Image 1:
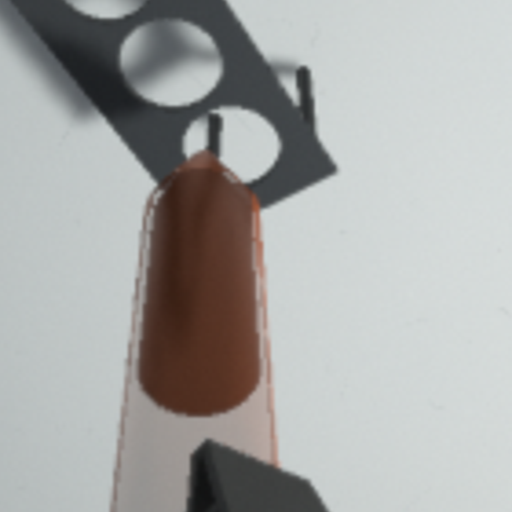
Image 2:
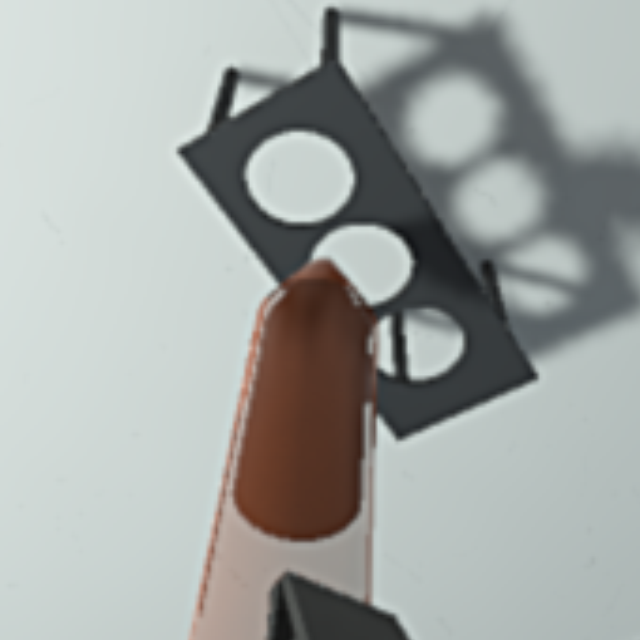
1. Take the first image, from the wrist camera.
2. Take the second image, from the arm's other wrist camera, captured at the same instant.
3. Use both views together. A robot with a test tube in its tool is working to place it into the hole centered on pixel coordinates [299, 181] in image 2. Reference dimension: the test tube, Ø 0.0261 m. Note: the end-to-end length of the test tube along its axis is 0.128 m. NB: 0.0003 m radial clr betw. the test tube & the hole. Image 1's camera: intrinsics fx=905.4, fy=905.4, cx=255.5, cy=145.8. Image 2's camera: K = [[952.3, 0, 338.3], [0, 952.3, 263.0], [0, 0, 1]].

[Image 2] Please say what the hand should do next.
Swing the test tube's rear end 2 deg to the right, pivoting on its leading end. Shift the test tube 7 mm to the left and 11 mm nearer to the camera. Then guide it straight in.
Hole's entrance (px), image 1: (231, 150)
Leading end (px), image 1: (203, 161)
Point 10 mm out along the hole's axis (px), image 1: (230, 170)
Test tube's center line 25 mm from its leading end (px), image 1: (202, 221)
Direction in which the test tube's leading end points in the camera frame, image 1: [-0.04, -0.52, 0.85]
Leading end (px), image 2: (323, 268)
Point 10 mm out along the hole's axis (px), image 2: (298, 200)
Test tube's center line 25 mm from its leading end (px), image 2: (316, 333)
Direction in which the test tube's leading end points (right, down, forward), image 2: [0.05, -0.54, 0.84]
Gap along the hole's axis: 23 mm
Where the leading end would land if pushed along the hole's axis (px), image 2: (325, 220)
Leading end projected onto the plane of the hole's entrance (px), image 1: (207, 115)
